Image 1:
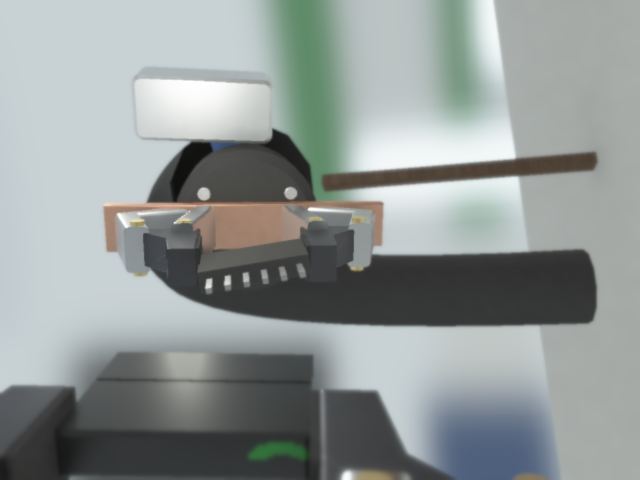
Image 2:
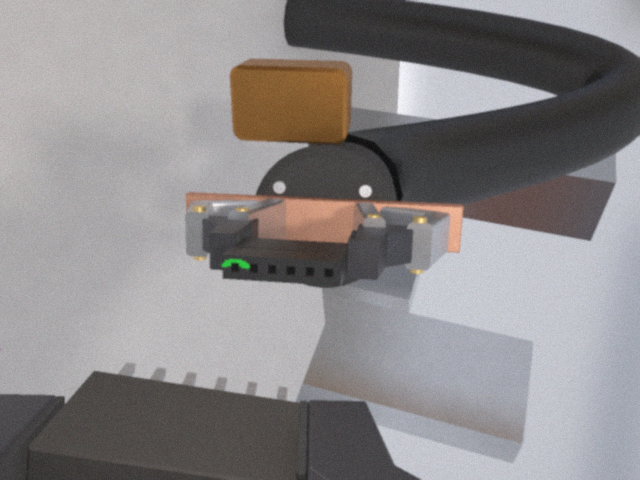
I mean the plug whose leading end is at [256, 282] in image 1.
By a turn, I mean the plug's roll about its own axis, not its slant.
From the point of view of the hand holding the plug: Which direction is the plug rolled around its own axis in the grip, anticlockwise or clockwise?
clockwise

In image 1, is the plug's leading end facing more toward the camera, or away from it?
toward
